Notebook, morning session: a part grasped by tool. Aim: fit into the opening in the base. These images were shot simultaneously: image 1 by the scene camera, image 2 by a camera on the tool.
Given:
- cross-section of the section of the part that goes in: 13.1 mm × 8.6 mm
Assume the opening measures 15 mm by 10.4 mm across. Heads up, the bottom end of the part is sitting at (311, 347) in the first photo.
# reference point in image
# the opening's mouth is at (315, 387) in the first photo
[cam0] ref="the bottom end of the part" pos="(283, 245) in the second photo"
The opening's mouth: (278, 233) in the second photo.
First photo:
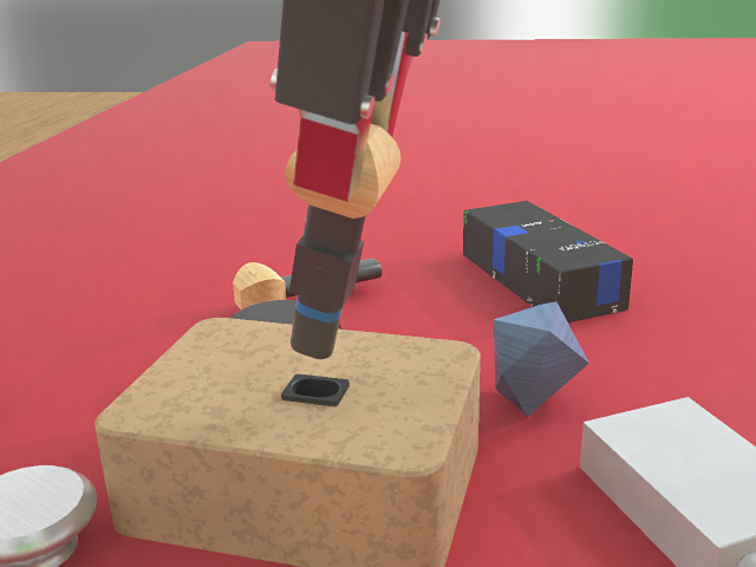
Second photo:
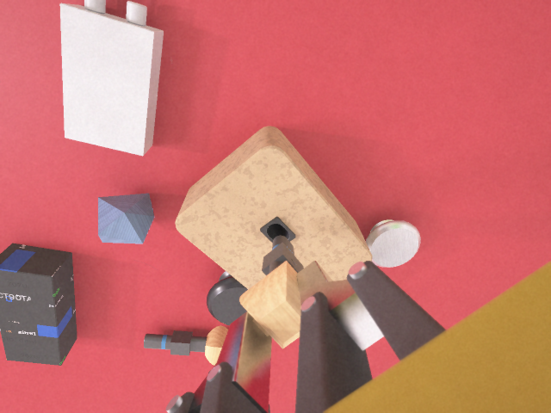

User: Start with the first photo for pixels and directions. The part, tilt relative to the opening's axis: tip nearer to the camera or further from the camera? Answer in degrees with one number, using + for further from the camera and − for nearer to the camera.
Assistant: +13.0

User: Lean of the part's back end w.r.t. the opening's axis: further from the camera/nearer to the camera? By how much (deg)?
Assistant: nearer, 13.0°

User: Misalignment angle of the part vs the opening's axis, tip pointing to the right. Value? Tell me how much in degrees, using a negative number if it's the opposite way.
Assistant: -10.9

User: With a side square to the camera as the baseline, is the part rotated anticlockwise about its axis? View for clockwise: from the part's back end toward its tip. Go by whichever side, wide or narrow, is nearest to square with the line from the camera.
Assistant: no

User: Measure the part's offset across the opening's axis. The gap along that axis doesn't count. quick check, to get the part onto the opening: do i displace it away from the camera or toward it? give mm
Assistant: away from the camera, 3.3 mm

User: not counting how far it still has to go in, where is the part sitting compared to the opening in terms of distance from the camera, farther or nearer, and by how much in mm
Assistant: nearer, 3.3 mm

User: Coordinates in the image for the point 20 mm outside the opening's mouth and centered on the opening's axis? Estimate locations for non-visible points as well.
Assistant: (311, 328)

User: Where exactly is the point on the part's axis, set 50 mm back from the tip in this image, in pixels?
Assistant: (338, 202)

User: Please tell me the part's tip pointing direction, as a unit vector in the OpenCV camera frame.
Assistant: [-0.19, 0.80, 0.57]

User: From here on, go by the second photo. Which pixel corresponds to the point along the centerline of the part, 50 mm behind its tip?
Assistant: (284, 290)

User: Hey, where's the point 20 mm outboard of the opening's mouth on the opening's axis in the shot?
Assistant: (279, 255)

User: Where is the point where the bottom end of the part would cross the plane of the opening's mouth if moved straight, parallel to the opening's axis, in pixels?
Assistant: (281, 229)

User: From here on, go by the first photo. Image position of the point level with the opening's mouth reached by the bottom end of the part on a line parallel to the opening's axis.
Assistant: (314, 392)
